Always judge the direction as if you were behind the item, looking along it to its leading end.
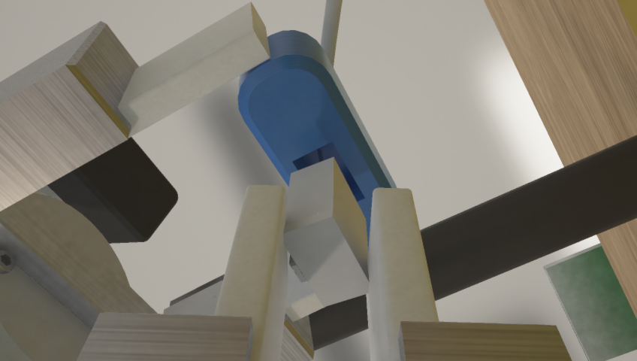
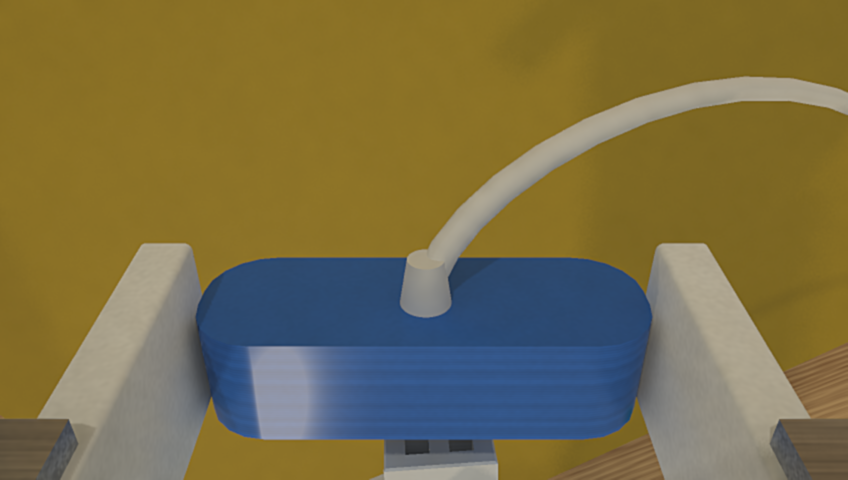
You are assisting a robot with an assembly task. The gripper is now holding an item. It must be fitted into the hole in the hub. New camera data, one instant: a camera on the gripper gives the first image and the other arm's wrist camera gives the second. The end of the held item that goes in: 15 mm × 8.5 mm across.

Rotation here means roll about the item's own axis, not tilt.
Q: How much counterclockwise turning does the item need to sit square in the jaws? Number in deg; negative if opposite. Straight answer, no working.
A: -25.4
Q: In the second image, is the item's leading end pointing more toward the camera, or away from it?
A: toward
